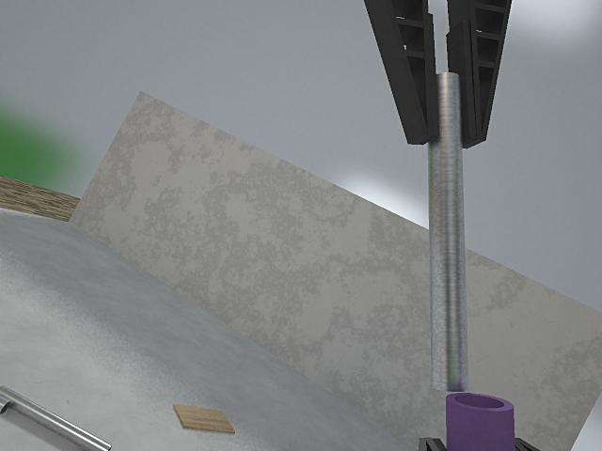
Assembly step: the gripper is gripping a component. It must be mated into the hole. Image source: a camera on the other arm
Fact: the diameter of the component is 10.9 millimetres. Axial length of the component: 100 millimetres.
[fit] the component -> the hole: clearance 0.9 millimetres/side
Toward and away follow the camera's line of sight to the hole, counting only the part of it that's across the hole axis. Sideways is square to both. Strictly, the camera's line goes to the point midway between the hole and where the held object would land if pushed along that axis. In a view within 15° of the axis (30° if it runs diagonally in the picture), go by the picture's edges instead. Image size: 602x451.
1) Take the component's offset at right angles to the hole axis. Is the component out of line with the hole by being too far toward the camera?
No
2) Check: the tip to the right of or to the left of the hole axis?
left
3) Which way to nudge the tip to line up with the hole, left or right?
right
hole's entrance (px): (478,401)
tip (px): (450,387)
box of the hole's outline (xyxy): [454, 394, 504, 408]
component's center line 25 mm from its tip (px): (448,304)
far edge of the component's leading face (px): (450,383)
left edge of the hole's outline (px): (454,398)
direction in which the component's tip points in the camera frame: [-0.02, 0.99, -0.13]
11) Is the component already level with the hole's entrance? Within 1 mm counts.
yes
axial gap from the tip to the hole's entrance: 0 mm
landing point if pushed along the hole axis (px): (450,388)
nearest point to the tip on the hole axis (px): (478,399)
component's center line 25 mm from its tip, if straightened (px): (448,304)
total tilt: 0°
